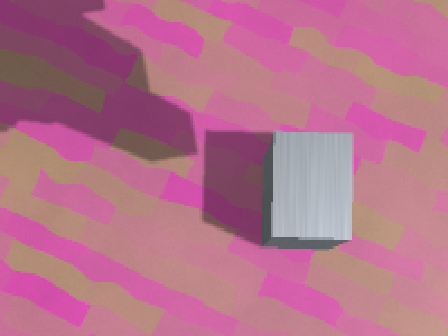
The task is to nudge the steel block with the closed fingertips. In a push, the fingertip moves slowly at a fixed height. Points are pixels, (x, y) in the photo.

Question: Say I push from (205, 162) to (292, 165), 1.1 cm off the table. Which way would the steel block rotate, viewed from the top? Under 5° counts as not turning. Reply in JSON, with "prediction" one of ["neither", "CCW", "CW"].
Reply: {"prediction": "CW"}

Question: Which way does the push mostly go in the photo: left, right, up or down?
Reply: right
